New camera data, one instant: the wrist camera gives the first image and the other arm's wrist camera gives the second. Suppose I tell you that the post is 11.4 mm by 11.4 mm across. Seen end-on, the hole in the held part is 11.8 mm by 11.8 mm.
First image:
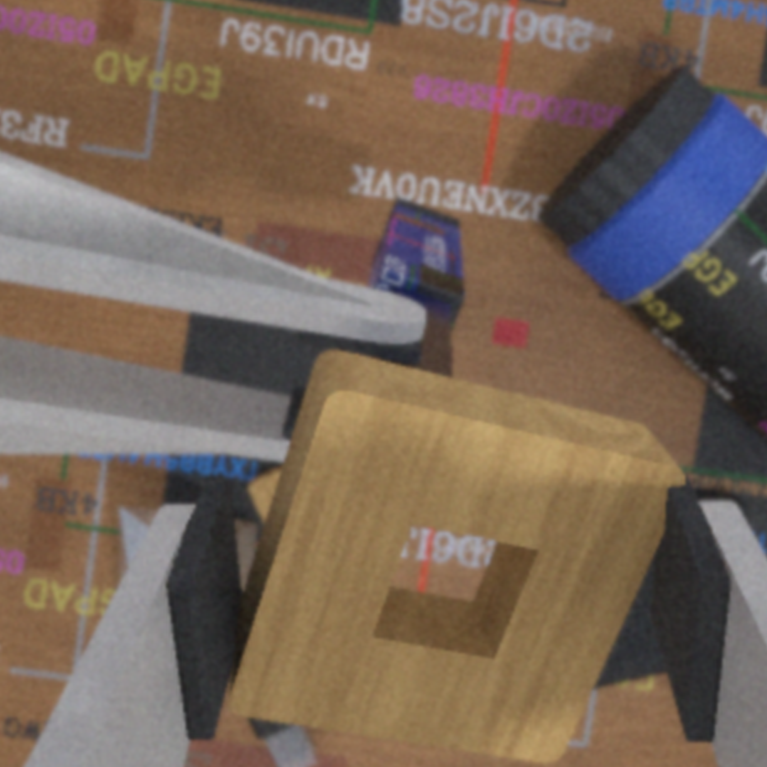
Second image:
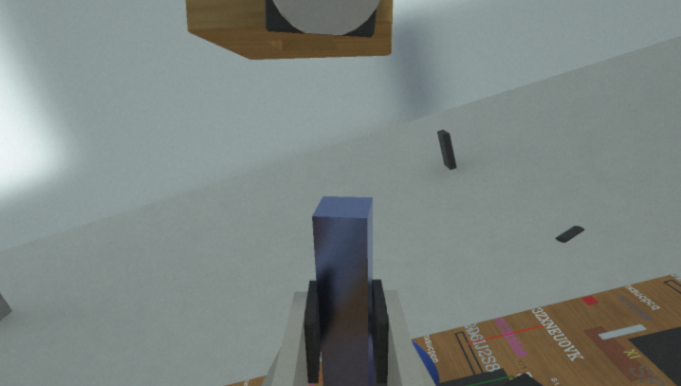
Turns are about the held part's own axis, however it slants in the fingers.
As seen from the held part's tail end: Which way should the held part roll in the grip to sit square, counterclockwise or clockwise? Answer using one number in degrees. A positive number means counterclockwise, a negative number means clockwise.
+20
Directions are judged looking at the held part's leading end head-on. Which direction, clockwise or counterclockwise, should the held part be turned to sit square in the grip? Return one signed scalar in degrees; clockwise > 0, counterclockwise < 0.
+20
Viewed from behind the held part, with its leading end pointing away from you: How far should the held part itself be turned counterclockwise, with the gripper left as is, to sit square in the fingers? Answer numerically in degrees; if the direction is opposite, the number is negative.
+20
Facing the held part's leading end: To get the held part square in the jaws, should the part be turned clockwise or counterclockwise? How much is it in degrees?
20 degrees clockwise
